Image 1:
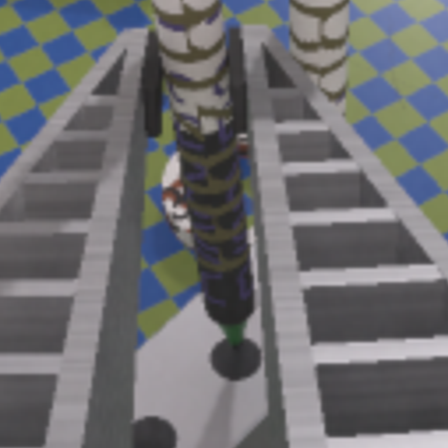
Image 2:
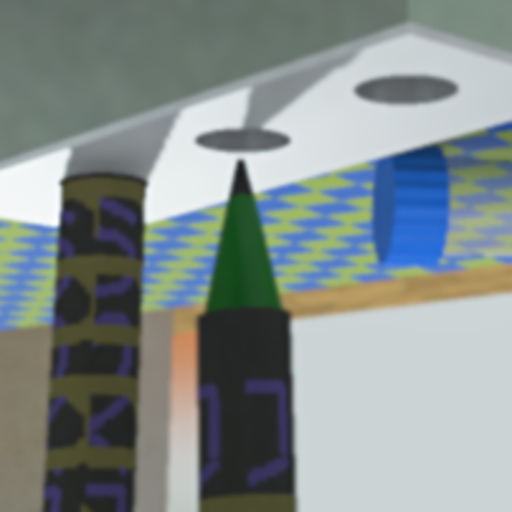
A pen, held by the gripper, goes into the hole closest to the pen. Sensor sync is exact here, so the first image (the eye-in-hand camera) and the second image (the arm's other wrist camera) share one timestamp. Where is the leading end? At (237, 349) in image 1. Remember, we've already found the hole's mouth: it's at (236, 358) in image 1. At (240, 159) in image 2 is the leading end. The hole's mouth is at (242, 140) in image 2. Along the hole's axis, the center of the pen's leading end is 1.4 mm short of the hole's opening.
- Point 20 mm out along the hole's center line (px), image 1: (230, 287)
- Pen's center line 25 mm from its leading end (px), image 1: (223, 257)
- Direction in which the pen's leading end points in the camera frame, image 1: [0.08, 0.71, 0.70]
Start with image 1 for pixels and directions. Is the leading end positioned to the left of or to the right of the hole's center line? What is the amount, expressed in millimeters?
Right, 0.2 mm
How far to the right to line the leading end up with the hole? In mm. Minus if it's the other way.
-0.2
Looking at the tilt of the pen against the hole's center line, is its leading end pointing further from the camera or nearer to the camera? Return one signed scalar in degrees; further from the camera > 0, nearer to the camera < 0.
0
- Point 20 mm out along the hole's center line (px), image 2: (238, 384)
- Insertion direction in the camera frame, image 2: [-0.03, -0.92, 0.39]
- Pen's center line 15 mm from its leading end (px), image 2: (244, 340)
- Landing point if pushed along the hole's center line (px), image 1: (237, 353)
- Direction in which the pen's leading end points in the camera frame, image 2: [-0.06, -0.92, 0.38]
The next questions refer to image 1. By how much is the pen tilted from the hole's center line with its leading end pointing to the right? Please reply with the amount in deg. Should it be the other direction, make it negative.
2
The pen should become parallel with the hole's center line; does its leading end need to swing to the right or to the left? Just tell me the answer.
Left
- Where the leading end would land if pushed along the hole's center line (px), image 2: (240, 143)
